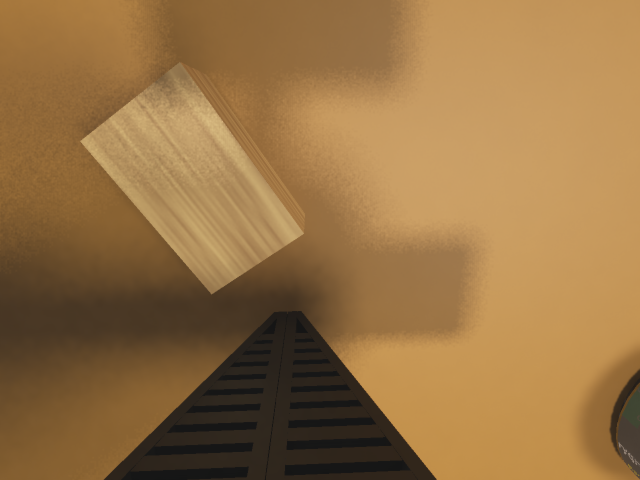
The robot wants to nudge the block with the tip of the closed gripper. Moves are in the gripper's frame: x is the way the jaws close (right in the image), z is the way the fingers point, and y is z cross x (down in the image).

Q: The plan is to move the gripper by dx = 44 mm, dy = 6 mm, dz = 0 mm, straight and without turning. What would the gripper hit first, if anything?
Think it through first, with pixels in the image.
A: Path of the gripper's tip: (288, 328) to (405, 339)
Height above the table: 11 mm to 11 mm
Nothing is in the way.
Answer: Nothing
